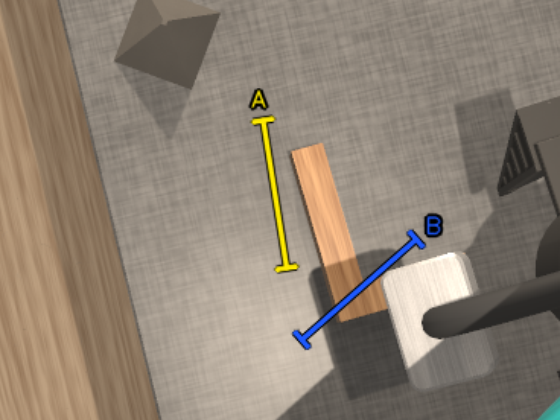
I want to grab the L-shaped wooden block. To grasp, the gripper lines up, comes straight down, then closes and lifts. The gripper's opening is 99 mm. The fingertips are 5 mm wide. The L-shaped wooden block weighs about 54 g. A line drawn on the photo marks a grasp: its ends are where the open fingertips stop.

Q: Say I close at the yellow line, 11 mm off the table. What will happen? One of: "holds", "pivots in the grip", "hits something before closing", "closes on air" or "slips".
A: closes on air
